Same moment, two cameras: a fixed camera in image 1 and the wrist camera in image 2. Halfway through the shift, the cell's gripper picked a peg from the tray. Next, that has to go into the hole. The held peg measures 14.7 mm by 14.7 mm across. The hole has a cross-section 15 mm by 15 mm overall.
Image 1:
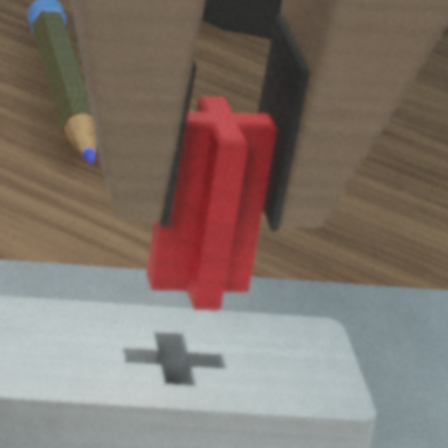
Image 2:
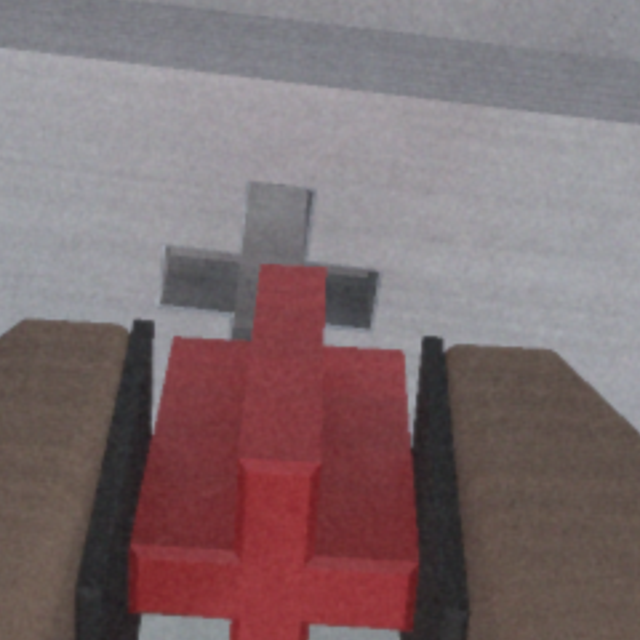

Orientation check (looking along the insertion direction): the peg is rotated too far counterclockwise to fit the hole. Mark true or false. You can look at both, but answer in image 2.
True
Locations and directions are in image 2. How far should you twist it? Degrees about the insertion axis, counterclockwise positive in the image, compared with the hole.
-3.8
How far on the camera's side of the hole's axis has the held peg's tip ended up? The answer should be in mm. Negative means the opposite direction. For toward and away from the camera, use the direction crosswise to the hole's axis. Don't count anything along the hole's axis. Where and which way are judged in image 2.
-0.5
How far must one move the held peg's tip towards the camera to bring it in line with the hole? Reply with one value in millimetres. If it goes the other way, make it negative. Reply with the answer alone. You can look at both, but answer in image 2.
+0.5
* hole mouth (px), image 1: [174, 357]
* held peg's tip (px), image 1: [196, 286]
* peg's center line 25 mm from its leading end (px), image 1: [220, 135]
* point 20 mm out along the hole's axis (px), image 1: [193, 240]
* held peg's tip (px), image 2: [287, 369]
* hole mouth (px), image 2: [268, 289]
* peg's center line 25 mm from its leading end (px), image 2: [273, 565]
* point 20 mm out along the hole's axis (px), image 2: [259, 409]
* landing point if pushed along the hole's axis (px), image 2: [290, 297]
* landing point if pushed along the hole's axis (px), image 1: [185, 359]
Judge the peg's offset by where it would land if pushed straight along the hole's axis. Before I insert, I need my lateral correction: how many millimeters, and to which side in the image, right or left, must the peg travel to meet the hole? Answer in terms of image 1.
1.6 mm, left
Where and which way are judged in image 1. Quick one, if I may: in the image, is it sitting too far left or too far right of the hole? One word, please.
right
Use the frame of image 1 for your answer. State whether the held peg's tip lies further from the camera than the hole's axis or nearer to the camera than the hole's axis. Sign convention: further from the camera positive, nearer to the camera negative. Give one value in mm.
-0.1
